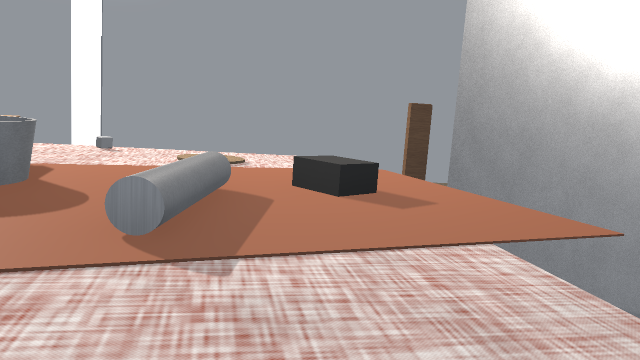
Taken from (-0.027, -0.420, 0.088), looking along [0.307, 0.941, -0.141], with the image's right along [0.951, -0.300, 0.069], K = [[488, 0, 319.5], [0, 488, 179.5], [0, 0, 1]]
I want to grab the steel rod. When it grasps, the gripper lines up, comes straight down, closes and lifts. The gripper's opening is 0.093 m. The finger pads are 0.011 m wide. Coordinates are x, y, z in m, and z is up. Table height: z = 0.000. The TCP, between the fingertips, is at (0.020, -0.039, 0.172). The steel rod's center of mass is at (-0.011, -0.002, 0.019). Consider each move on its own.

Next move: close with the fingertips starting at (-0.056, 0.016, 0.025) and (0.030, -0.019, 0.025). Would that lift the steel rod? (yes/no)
no

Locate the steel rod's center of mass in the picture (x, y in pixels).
(182, 183)

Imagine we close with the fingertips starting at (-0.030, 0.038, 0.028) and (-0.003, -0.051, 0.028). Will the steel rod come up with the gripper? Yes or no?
No
